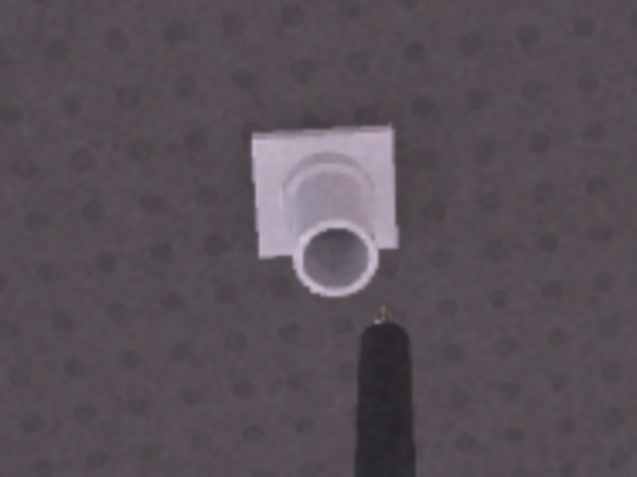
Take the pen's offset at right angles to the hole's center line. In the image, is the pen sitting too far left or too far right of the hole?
Right
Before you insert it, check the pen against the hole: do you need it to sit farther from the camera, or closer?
Closer
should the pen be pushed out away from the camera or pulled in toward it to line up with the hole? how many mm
pulled in toward the camera, 3 mm
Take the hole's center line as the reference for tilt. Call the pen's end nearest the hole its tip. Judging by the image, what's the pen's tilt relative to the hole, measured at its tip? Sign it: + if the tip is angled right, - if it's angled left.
5°
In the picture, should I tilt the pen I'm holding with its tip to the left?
Yes
